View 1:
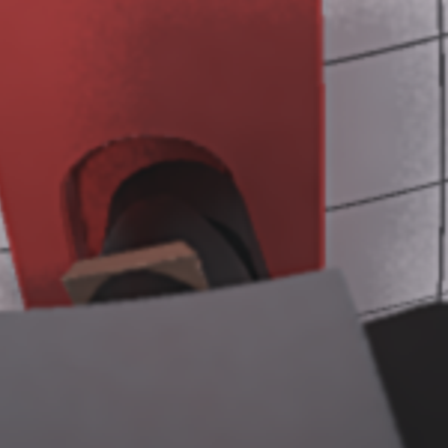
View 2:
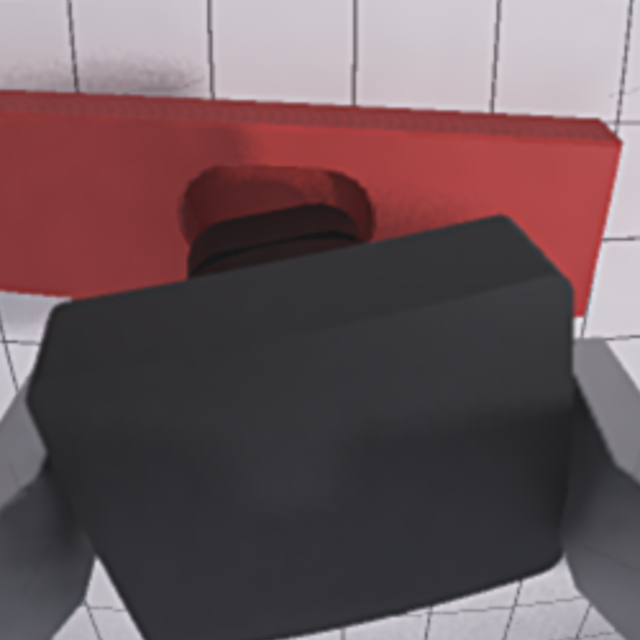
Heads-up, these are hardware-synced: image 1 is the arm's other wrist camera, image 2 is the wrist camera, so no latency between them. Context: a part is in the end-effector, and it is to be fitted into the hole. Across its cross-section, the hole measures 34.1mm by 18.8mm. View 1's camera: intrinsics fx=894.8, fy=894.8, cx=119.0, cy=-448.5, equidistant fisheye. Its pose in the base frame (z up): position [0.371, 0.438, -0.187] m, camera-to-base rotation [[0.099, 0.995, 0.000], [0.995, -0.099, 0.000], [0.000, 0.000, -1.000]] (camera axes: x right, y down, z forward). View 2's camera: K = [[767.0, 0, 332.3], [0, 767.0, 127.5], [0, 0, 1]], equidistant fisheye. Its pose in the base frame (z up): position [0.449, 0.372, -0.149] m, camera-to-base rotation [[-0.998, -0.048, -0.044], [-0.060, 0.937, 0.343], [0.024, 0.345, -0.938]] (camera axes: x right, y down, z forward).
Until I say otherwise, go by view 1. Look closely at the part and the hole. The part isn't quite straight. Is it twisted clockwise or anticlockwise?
anticlockwise
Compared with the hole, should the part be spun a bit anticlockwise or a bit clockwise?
clockwise
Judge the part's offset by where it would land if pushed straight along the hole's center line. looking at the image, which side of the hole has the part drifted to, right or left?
right
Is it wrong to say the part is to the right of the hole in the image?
No
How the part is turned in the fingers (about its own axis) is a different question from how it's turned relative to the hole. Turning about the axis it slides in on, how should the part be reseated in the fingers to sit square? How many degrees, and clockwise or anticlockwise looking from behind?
7.4 degrees clockwise
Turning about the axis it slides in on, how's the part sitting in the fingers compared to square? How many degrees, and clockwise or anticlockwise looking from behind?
7.4 degrees anticlockwise
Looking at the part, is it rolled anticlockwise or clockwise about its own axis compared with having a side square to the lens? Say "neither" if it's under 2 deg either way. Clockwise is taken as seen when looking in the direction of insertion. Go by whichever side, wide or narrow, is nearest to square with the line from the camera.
Anticlockwise
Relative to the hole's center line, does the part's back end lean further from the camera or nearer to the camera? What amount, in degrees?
8.2 deg nearer
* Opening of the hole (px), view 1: (153, 243)
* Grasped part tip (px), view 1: (195, 254)
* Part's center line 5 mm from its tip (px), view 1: (195, 278)
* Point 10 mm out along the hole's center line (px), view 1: (156, 300)
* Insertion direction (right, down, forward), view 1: [0.00, 0.00, 1.00]
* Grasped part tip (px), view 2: (273, 248)
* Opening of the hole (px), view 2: (276, 219)
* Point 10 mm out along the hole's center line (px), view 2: (273, 246)
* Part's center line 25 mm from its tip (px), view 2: (290, 323)
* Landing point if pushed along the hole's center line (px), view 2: (273, 242)
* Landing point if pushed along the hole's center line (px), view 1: (193, 241)
